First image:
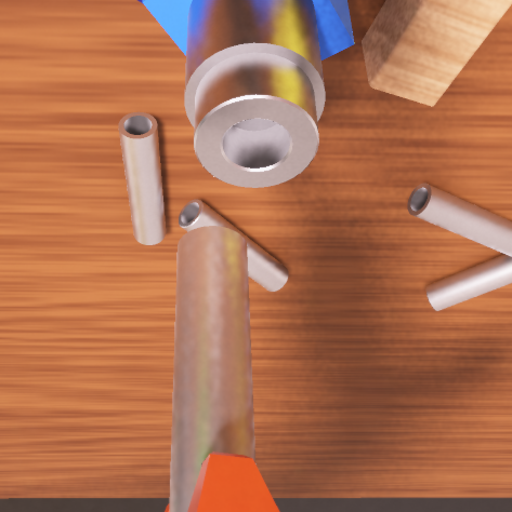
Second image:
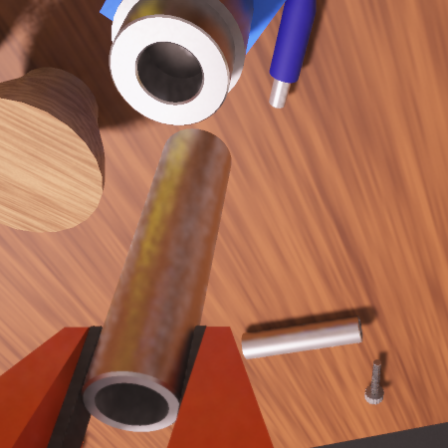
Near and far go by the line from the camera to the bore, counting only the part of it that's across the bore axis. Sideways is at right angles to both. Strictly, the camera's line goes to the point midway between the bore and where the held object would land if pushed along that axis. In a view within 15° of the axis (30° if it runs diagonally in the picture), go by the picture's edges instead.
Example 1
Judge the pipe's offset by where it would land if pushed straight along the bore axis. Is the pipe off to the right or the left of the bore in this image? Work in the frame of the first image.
The left

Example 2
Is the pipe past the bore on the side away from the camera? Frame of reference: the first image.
Yes

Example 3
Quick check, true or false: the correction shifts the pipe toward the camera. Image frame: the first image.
True
